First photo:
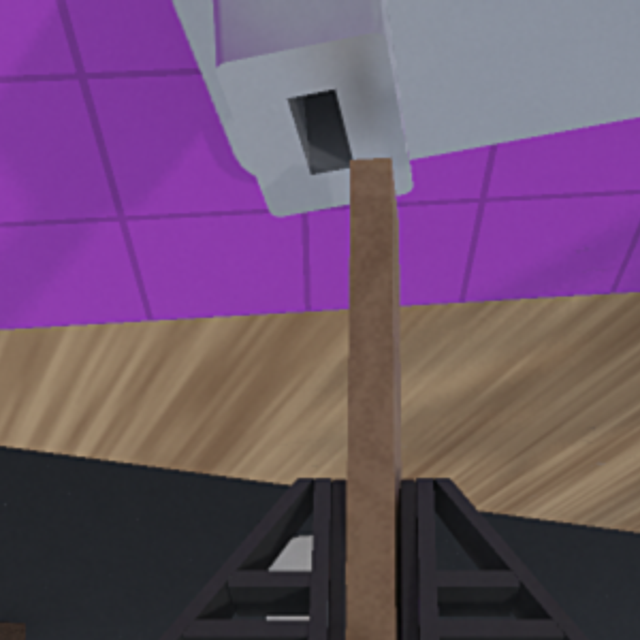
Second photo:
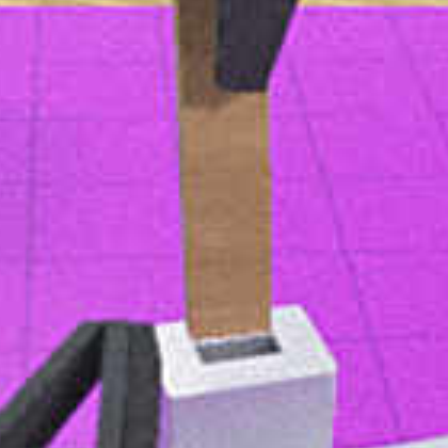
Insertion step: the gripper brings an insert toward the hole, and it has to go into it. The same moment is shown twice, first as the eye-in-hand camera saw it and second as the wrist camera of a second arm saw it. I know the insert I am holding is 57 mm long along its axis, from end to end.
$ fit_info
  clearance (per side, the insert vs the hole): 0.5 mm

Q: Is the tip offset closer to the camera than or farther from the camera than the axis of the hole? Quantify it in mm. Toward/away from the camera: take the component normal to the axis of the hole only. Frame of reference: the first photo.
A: farther, 3 mm
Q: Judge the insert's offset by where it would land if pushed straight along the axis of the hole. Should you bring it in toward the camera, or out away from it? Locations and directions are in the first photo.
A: In toward the camera
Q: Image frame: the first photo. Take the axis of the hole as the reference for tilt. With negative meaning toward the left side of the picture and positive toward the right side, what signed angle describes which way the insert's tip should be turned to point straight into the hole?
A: -6°
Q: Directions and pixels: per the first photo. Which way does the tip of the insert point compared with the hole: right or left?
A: Right
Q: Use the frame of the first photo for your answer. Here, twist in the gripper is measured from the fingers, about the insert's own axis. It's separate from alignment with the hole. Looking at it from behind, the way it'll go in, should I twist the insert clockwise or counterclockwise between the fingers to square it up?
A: clockwise
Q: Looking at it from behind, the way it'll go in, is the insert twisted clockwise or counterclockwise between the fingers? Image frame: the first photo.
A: counterclockwise
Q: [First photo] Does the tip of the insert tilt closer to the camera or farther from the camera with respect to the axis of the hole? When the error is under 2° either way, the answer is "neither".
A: neither
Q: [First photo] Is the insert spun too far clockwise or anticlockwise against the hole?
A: clockwise
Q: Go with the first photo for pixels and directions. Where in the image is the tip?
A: (375, 193)
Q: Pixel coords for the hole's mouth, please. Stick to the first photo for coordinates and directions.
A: (322, 134)
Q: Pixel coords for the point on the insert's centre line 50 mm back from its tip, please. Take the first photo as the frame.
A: (376, 611)
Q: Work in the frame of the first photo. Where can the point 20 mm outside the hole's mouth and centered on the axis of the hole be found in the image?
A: (336, 276)
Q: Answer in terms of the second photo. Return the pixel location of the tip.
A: (228, 330)
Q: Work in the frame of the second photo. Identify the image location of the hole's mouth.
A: (238, 349)
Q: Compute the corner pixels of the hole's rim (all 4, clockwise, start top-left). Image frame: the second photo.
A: (192, 345), (273, 333), (284, 353), (201, 365)
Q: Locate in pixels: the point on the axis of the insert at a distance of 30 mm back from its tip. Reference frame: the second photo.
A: (223, 132)
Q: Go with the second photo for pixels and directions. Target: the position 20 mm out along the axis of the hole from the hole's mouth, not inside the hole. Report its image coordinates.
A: (240, 233)
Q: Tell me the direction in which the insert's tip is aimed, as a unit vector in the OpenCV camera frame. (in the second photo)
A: [-0.01, 0.87, 0.49]
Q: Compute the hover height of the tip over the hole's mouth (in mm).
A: 7 mm
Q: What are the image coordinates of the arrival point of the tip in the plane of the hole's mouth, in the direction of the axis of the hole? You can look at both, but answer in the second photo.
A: (227, 371)
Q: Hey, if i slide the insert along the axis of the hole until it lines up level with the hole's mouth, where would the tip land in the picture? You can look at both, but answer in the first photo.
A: (369, 144)
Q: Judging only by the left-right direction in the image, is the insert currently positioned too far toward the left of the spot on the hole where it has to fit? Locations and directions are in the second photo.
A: Yes
